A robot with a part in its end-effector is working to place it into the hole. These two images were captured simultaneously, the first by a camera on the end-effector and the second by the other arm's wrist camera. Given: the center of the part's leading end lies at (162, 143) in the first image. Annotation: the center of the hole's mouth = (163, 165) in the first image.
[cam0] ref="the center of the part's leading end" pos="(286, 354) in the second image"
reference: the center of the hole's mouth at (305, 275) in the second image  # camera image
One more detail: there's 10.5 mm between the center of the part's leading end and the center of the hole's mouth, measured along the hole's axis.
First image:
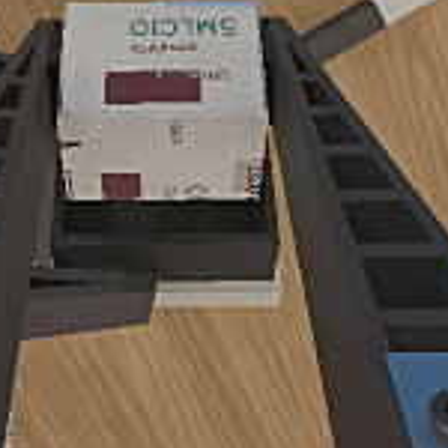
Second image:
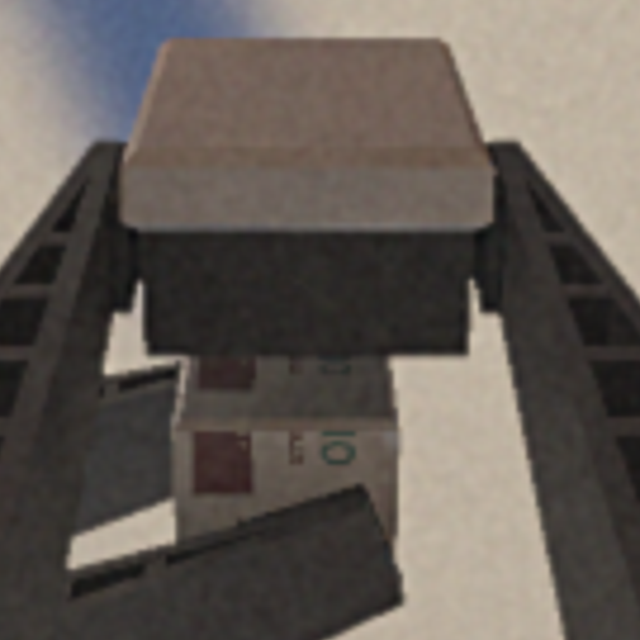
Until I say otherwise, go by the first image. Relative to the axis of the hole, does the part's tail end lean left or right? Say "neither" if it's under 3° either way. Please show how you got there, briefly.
Leading end at (162, 143)
20 mm back along its center line: (161, 74)
If it were straight, that would be at (161, 74)
The difference has a component of 0.0 px left
At about 5.82 px/mm, that's 0.0 / 5.82 = 0.0 mm
Its tail end leans asin(0.0 / 20) = 0° that way
=> neither
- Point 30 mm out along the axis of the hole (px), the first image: (163, 66)
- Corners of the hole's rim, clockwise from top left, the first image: (70, 105), (254, 103), (268, 232), (61, 234)
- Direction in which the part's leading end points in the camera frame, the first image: [0.01, 0.68, 0.73]
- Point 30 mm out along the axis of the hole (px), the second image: (305, 489)
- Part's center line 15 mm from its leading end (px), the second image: (287, 460)
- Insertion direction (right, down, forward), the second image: [0.00, -0.94, -0.34]
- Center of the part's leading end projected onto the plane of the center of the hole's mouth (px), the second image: (286, 276)
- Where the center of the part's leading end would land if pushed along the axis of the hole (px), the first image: (162, 174)
